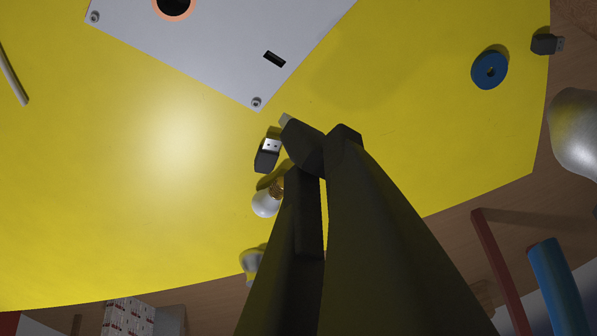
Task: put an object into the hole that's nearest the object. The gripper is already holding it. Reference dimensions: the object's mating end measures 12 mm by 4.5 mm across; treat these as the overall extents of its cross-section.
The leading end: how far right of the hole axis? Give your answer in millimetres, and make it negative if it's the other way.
5.7
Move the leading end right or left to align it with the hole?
left
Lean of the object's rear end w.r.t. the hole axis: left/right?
right
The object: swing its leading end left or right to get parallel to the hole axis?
right
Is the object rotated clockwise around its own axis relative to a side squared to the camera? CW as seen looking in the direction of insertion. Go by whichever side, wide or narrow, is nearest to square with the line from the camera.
no
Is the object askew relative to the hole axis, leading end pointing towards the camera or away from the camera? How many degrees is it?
away, 14°
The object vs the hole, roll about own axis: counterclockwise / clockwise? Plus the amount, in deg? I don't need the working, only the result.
counterclockwise, 3°
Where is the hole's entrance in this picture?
(274, 59)
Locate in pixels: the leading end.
(293, 123)
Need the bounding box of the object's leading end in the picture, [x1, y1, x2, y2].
[277, 111, 309, 134]
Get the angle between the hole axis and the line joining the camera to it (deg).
26°
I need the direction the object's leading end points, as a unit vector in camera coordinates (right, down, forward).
[-0.24, -0.48, 0.84]
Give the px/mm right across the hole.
1.9
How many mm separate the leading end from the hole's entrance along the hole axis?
58.6 mm
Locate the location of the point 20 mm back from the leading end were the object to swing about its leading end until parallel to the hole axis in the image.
(298, 159)
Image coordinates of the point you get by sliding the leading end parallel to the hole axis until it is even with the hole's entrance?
(285, 57)
